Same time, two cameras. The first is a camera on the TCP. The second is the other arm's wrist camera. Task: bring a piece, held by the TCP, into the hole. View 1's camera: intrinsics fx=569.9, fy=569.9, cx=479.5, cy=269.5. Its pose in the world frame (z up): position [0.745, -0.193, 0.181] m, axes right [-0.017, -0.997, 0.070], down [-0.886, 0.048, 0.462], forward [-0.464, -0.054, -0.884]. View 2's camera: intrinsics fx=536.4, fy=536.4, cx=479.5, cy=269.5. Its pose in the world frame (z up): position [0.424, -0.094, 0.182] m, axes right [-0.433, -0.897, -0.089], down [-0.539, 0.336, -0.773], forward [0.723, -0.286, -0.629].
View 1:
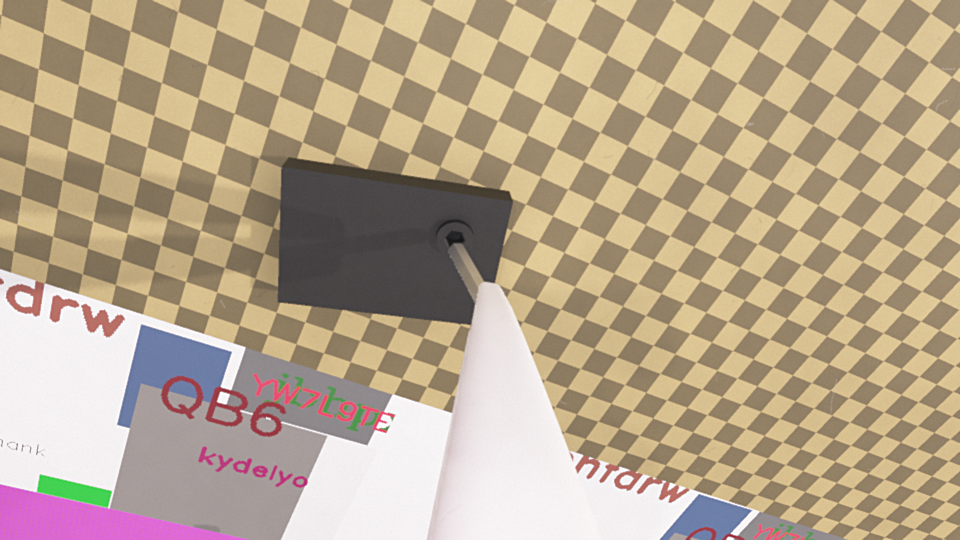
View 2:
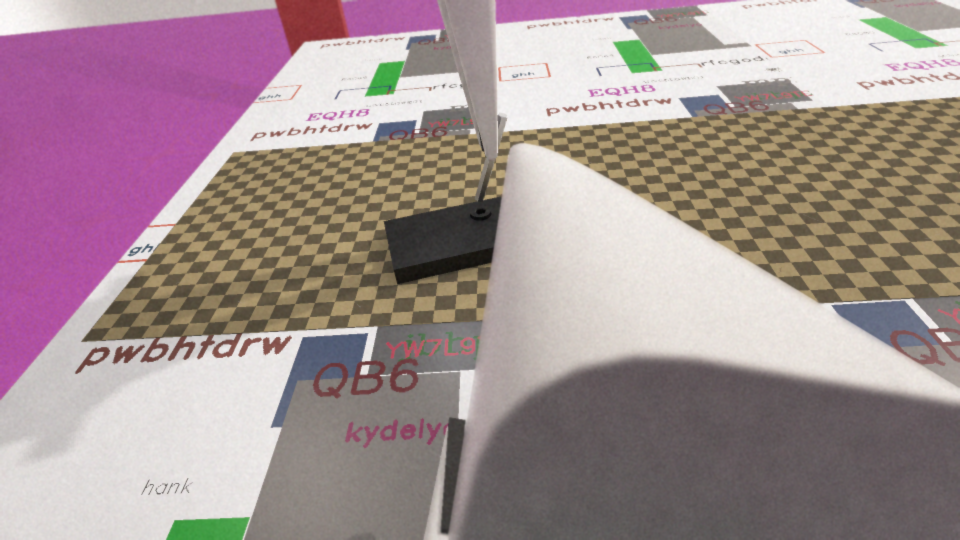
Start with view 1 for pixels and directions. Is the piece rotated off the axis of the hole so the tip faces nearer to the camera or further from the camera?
Nearer

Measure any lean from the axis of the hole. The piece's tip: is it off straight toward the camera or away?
Toward, by 11°.

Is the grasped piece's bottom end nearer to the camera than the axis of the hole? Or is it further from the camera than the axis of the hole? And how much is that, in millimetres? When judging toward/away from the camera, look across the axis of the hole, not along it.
Nearer, 0.2 mm
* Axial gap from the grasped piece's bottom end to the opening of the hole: 7.7 mm
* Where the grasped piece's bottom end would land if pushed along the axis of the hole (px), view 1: (455, 239)
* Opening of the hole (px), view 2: (480, 211)

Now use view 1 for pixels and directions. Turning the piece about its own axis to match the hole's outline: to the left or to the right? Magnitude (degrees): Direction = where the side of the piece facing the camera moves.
Left, 1 degree

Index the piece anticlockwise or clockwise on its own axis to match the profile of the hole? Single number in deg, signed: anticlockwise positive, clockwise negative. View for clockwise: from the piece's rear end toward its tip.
1
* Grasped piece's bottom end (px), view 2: (479, 199)

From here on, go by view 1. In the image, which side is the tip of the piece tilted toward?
Left
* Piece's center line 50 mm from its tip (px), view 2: (501, 120)
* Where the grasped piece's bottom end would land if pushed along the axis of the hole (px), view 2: (480, 210)
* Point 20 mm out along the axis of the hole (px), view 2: (477, 180)
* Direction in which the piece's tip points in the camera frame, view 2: [-0.23, 0.73, 0.64]
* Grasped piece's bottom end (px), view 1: (455, 249)
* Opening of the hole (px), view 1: (455, 240)
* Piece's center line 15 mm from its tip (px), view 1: (471, 277)

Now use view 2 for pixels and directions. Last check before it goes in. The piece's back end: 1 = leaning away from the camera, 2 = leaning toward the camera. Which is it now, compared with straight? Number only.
2
